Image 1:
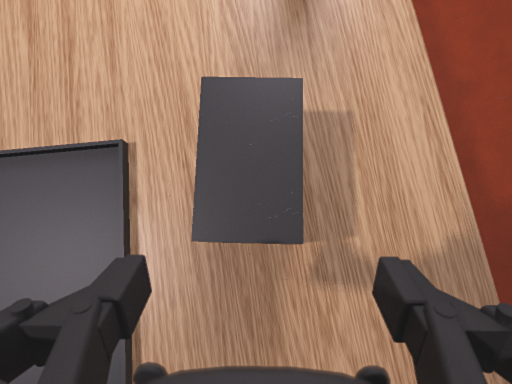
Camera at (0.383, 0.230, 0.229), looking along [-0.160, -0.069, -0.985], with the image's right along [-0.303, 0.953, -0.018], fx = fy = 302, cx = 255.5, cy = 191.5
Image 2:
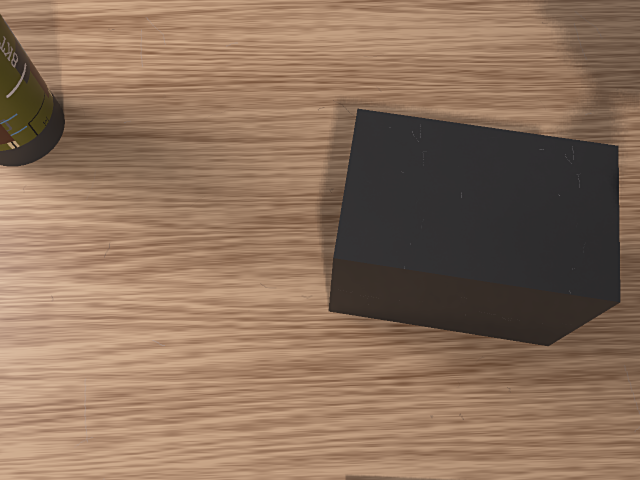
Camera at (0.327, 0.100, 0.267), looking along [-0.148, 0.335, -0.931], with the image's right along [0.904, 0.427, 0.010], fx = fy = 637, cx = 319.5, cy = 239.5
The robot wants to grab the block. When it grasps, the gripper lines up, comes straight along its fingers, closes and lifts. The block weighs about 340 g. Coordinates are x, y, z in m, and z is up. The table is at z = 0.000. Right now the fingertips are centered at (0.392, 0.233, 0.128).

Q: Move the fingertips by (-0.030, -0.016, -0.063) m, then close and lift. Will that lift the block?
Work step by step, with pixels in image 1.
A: Open fingertips: (183, 200) and (316, 200)
Their height above the table: 0.065 m
Way in: clear.
The fingers overlap it by 0.008 m from their tips.
Width at the pads: 0.058 m
Once gripped, the pads press on it head-on.
Weight: about 340 g
Center of mass: (251, 170)
The pads can hold that.
Answer: Yes.

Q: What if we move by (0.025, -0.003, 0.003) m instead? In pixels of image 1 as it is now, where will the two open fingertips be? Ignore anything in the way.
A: (108, 352) and (349, 355)

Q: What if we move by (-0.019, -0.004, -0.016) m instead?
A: (173, 219) and (361, 220)

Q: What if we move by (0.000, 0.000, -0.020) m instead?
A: (167, 269) and (355, 270)

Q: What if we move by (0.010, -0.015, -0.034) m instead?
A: (137, 276) and (305, 278)

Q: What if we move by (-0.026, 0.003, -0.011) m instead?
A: (193, 205) and (389, 206)

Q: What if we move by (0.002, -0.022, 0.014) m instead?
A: (58, 259) and (316, 261)

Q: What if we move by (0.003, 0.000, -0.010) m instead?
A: (157, 278) and (362, 280)
